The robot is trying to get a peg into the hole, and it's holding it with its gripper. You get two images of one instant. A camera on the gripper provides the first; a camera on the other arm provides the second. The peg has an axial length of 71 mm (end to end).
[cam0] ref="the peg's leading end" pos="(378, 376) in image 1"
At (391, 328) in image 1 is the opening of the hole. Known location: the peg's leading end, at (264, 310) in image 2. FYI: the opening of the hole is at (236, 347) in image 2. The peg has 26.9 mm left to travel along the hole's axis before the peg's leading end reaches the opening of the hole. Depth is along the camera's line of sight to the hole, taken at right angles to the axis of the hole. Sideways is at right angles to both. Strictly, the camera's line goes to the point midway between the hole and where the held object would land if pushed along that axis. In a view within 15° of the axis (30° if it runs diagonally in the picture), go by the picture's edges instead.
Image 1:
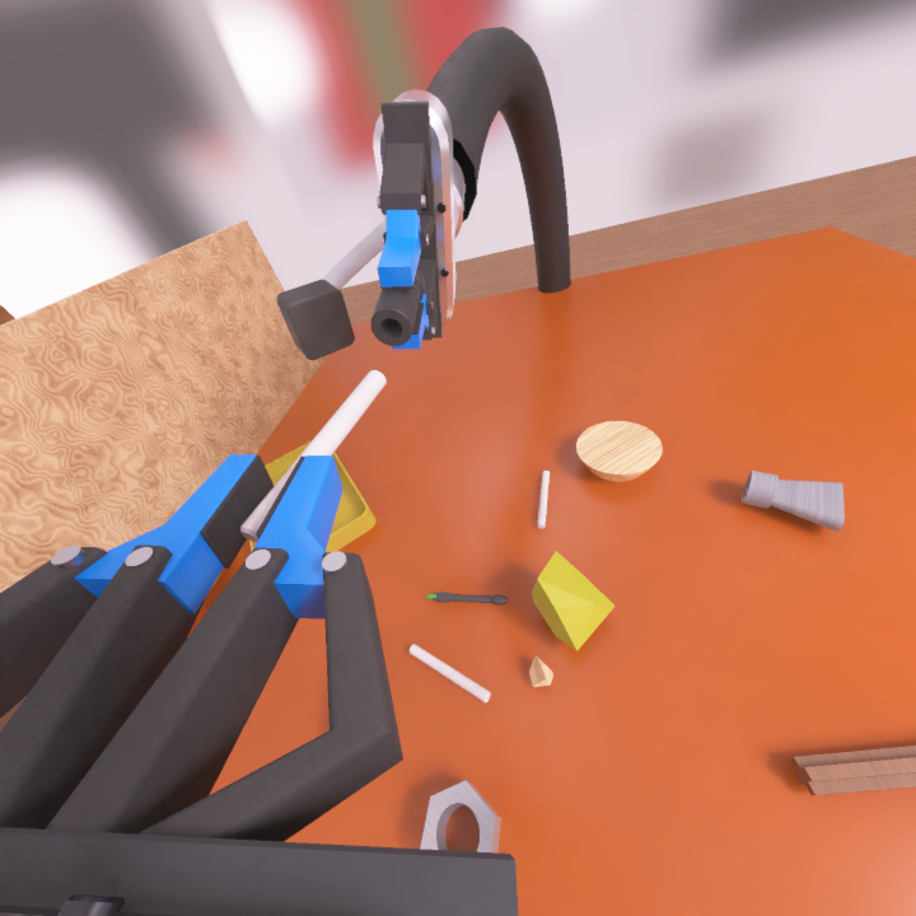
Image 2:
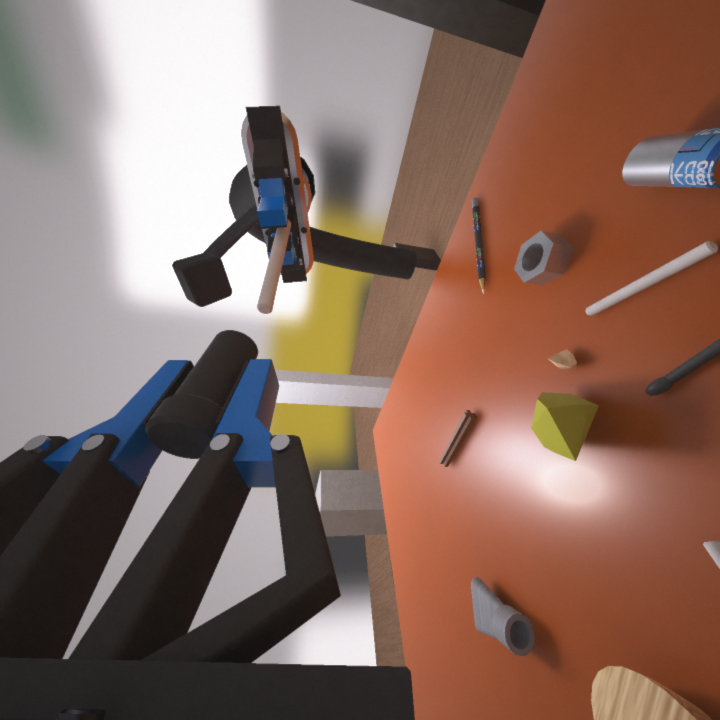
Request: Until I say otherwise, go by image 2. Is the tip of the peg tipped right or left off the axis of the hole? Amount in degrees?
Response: 11.0° right

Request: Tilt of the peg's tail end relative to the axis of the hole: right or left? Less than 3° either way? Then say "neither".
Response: Left

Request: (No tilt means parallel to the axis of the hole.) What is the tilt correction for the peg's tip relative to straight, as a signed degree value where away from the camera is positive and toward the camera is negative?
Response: -13.7°

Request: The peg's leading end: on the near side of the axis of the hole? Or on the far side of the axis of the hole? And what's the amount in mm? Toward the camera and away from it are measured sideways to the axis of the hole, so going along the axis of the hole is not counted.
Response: 4 mm to the near side

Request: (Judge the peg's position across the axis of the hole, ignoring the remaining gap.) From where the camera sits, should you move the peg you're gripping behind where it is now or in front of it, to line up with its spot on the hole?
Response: Behind
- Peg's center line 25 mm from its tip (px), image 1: (343, 420)
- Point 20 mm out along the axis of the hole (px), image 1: (383, 356)
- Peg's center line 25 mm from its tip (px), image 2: (272, 274)
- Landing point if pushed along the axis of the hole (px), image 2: (245, 344)
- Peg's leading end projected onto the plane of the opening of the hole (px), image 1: (389, 337)
